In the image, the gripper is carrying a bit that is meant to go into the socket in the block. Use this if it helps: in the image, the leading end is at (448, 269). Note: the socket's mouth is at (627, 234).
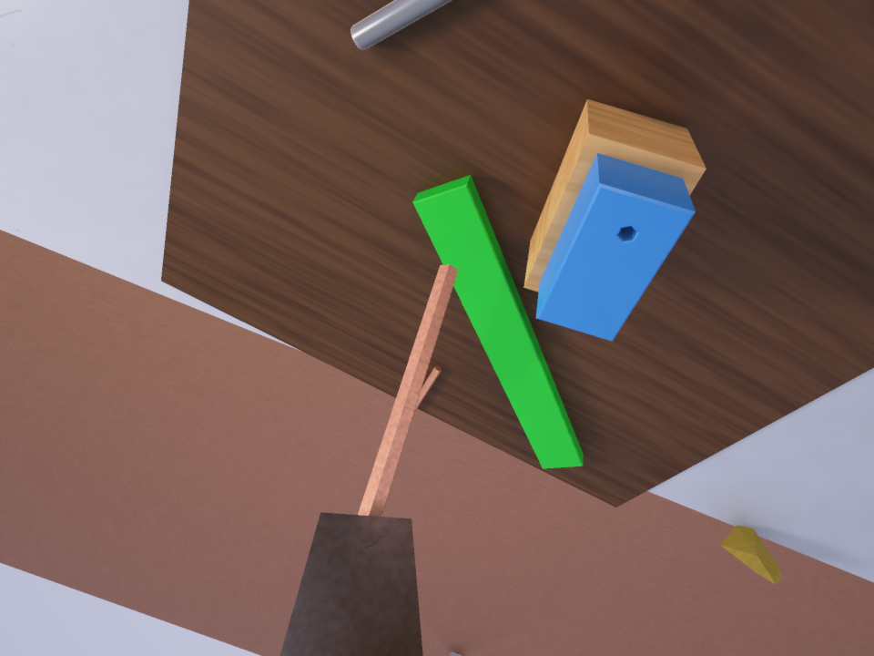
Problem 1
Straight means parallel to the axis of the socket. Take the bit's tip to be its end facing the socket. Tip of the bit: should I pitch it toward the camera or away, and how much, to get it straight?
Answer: Away, 23°
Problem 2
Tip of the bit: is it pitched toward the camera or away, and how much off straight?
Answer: Toward, 23°
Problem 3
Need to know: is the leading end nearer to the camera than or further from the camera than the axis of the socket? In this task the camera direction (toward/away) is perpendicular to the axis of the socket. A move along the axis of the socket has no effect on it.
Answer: Nearer
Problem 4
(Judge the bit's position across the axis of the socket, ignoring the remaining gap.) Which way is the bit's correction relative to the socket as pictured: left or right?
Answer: Right
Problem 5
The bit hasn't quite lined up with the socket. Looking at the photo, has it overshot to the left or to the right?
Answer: It has overshot to the left.
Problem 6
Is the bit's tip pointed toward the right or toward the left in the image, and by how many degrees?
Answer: Toward the right, 7°
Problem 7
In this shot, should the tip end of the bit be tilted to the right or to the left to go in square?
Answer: It should be tilted to the left.
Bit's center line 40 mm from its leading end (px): (387, 459)
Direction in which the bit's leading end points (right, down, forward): [0.27, -0.87, 0.40]
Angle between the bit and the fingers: 27 degrees
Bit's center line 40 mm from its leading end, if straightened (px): (395, 420)
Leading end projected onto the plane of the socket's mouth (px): (481, 174)
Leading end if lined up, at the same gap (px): (644, 347)
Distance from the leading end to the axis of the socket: 0.0445 m
